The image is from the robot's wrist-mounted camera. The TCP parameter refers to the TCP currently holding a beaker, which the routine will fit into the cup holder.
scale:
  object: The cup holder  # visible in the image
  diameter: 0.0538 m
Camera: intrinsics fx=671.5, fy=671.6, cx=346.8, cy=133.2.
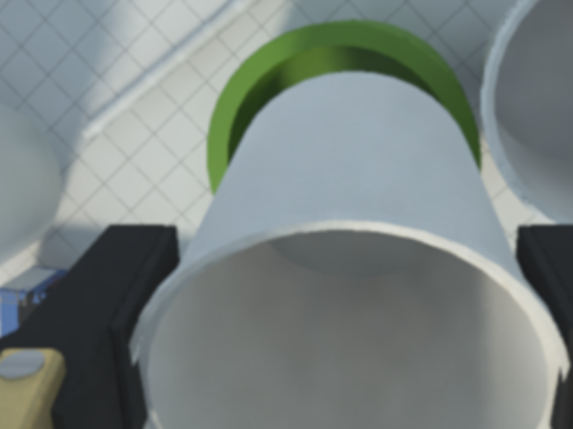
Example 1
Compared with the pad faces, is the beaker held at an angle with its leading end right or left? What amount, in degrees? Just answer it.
2° right
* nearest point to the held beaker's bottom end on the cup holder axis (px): (332, 176)
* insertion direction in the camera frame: [0.12, -0.18, 0.98]
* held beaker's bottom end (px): (354, 183)
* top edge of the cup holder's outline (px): (340, 45)
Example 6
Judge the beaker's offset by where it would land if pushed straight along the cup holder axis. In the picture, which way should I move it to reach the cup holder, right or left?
left
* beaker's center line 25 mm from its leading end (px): (351, 253)
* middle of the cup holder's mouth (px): (340, 162)
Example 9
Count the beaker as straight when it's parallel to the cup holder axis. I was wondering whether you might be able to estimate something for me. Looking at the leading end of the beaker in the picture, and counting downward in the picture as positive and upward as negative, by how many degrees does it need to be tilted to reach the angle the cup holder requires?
+15°
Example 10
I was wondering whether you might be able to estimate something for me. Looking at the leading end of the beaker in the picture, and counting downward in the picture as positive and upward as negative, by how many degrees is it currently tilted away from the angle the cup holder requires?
-15°
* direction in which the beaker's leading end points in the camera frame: [0.03, -0.43, 0.90]
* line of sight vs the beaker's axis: 30°
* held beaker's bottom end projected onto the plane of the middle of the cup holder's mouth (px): (360, 168)
